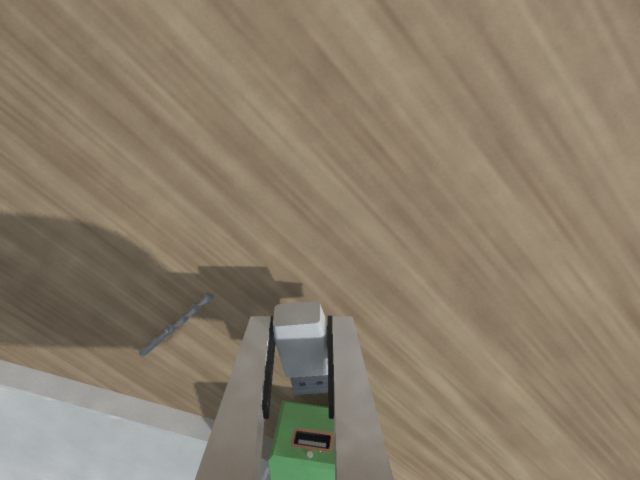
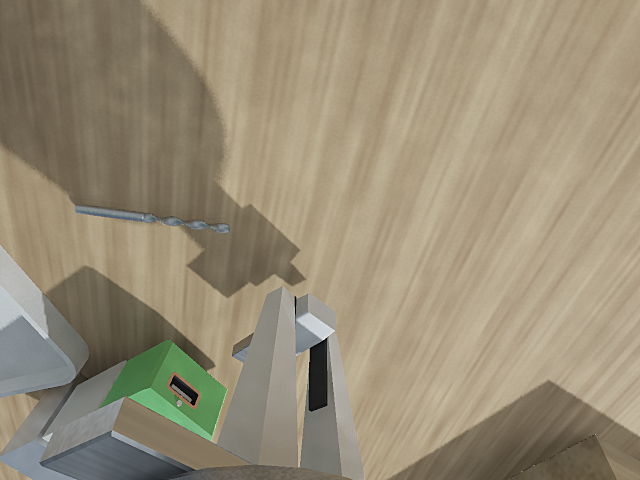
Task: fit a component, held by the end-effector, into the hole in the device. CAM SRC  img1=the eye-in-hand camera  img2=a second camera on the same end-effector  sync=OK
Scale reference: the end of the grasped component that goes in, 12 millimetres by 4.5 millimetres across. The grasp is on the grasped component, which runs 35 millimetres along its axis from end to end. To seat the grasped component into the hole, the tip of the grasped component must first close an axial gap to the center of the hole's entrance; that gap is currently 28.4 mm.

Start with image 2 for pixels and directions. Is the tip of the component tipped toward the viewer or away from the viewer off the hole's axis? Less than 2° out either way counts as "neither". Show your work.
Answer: If it were straight, the component would be seen about 53° from end-on
It's seen about 49° from end-on
Its tail end leans 53 - 49 = 4° toward the viewer, so its tip points away from the viewer
=> away
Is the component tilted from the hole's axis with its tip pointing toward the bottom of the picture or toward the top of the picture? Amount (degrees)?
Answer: 5° down
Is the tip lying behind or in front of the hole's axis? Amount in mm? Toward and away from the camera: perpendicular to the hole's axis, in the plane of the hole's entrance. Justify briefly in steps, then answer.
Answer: Image 2: tip at (245, 358), hole at (184, 390)
Image 1: tip at (313, 387), hole at (312, 439)
Let g be the gap along the axis, d the offset away from image 2's camera, and s the offset downward in image 2
s ≈ -1.2 mm
In image 2 it looks 21.4 mm out along the axis: 0.7 g + 0.71 d = 21.4
In image 1 it looks 0.7 mm across the axis (right is positive): 0.73 d + 0.68 s = 0.7
Solving: g = 28.5 mm, d = 2.1 mm
=> 2.1 mm behind
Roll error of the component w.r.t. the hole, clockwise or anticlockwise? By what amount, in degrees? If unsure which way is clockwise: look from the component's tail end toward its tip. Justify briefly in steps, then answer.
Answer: Across its tip, its midline runs from (232, 350) to (259, 366)
Matched to the hole, that would run from (232, 348) to (258, 368)
So it's rolled about 9° anticlockwise
=> 9° anticlockwise
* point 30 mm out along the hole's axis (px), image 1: (311, 391)
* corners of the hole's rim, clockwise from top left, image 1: (296, 430), (331, 435), (329, 449), (293, 444)
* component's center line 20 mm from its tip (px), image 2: (287, 332)
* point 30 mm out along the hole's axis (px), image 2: (247, 361)
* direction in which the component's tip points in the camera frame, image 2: [-0.74, 0.52, 0.43]
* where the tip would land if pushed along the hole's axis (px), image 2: (187, 385)
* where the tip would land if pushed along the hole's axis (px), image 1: (314, 433)
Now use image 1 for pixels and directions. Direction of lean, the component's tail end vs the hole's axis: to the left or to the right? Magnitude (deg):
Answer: 7° left
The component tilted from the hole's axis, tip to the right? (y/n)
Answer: yes
